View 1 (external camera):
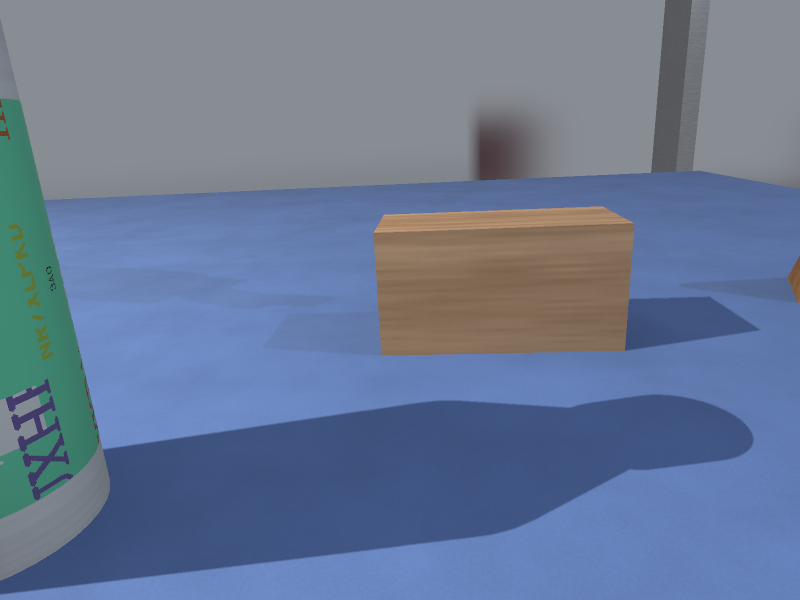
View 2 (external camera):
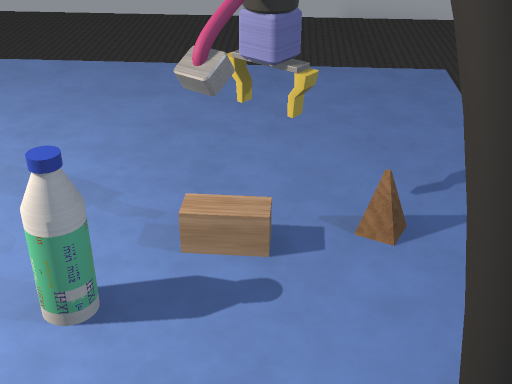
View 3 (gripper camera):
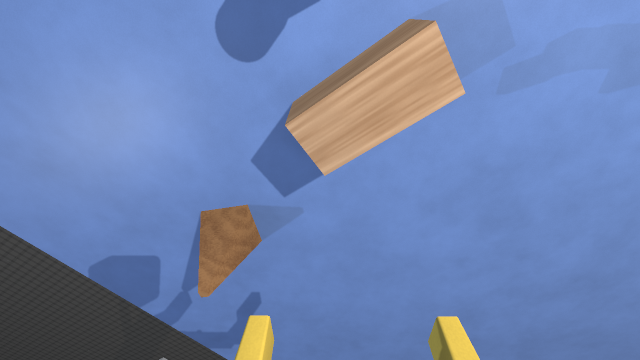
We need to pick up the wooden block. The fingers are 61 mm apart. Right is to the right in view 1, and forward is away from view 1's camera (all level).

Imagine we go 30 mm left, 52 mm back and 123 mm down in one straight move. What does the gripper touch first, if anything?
The wooden block
